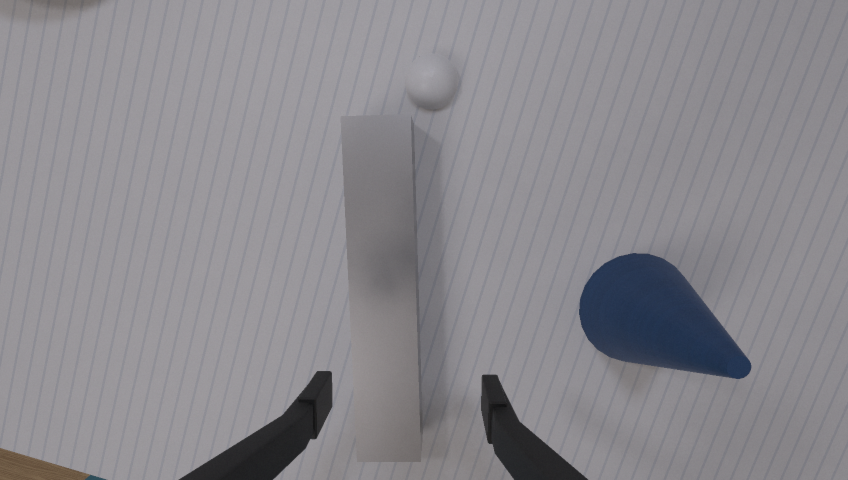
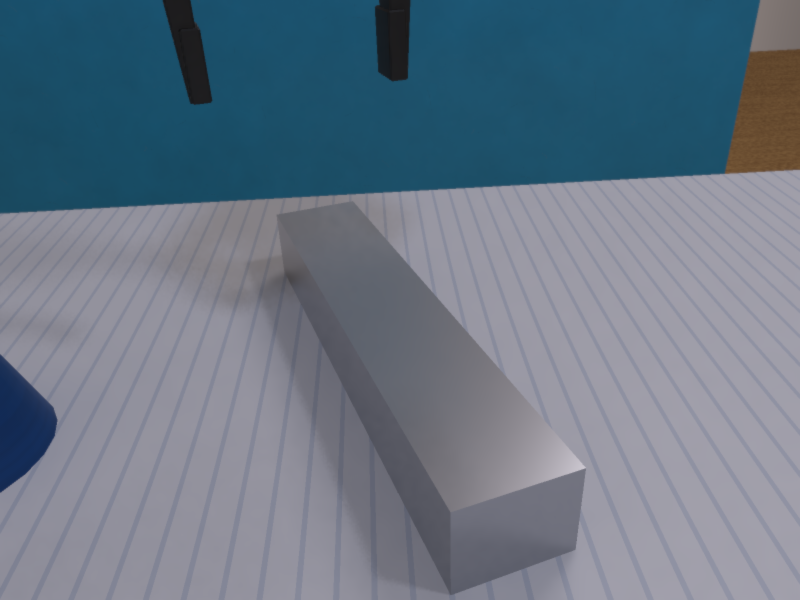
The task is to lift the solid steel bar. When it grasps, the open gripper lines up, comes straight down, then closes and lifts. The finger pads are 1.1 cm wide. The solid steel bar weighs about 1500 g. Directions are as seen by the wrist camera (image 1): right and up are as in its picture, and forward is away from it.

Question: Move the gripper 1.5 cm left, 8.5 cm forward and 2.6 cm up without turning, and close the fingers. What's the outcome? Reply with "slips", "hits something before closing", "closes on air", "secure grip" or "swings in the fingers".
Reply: secure grip

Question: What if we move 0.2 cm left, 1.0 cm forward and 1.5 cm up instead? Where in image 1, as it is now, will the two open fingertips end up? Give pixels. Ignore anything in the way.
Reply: [333, 341] and [472, 343]

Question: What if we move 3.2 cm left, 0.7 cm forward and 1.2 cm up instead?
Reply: [251, 350] and [392, 353]

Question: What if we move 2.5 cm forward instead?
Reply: [345, 368] and [472, 371]

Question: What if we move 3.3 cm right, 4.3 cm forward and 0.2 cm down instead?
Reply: [424, 359] and [539, 362]

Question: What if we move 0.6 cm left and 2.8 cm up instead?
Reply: [316, 309] and [464, 312]

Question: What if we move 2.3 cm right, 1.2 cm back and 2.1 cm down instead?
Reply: [394, 467] and [557, 472]

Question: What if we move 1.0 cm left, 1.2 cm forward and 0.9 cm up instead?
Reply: [314, 355] and [451, 357]

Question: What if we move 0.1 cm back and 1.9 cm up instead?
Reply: [332, 335] and [481, 338]
